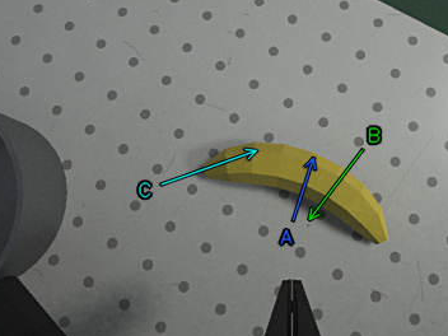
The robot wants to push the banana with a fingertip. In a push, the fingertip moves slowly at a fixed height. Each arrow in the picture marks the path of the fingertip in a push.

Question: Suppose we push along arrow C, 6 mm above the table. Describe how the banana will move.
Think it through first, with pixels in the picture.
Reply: The push goes from (161, 184) to (256, 150).
In the picture, it goes mostly right.
The center of mass is at (302, 180).
The push's line passes above the center of mass.
Pushing right, above the center of mass, turns it clockwise.
Answer: It slides, and turns clockwise by about 15° (seen from above).
